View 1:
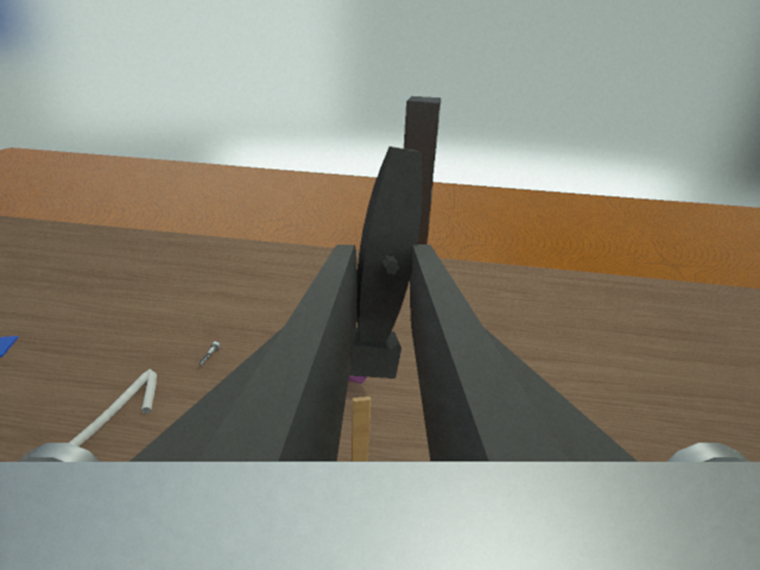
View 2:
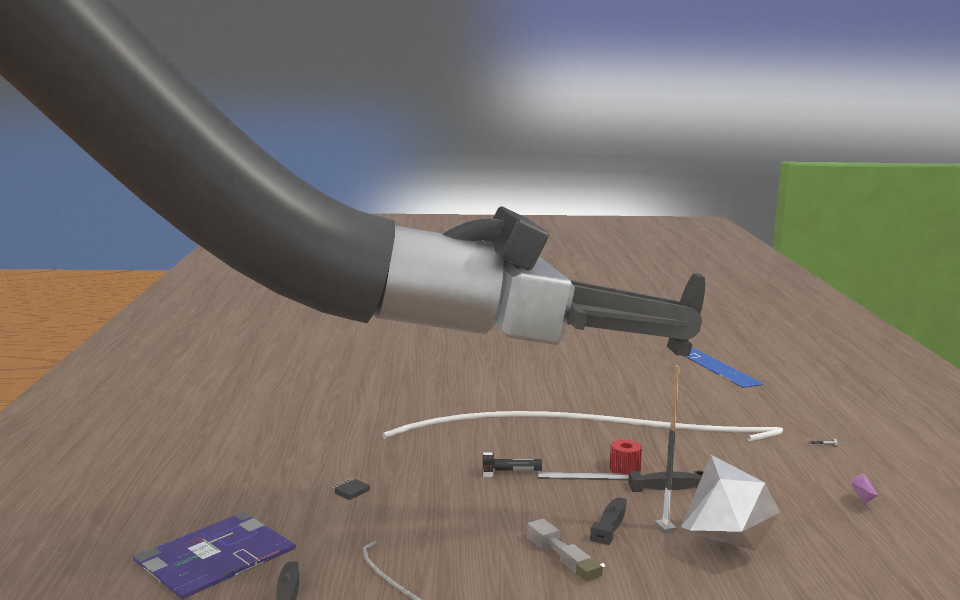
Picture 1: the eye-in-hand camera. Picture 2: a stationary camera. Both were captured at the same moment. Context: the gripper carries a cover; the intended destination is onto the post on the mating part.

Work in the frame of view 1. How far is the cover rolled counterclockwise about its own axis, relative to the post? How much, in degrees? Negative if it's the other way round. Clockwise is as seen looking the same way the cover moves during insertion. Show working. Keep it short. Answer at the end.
Across its bottom, its midline runs from (338, 365) to (392, 369)
Matched to the post, that would run from (338, 365) to (392, 368)
So it's rolled about 2° clockwise
Answer: -2

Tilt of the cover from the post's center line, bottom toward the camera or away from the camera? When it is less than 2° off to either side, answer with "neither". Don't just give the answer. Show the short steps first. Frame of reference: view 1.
If it were straight, the cover would be seen about 54° from end-on
It's seen about 62° from end-on
Its top leans 62 - 54 = 8° away from the camera, so its bottom points toward the camera
Answer: Toward

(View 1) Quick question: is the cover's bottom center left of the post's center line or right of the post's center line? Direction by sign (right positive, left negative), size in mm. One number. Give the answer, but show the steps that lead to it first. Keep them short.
Bottom at (365, 367), post at (361, 398)
Gap along the axis ≈ 11.4 mm
Pushed straight on, it lands at (364, 400)
Its miss has a component of 2.8 px right
Scale that way ≈ 3.57 px/mm
Offset = 2.8 / 3.57 = 0.8 mm
Answer: +0.8

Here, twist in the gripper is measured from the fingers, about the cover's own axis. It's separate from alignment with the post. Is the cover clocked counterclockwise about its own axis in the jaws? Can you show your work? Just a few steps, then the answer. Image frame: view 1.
Across its bottom, its midline runs from (338, 365) to (392, 369)
Square in the fingers, that would run from (338, 362) to (393, 371)
So it's rolled about 9° counterclockwise
Answer: Yes

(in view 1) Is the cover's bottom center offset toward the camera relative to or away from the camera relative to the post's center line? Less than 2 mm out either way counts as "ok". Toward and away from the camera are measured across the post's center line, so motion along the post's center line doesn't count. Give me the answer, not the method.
ok
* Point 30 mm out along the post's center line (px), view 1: (365, 305)
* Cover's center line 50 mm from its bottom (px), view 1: (398, 181)
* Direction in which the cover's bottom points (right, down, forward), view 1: [-0.17, 0.94, 0.30]
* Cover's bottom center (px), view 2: (678, 351)
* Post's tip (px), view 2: (677, 366)
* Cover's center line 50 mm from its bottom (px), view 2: (696, 285)
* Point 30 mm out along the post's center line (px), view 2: (680, 325)
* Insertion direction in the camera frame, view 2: [-0.02, 0.97, 0.26]
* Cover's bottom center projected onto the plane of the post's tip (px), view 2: (676, 366)

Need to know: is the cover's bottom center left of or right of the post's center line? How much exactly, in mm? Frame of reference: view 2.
Left, 0.2 mm
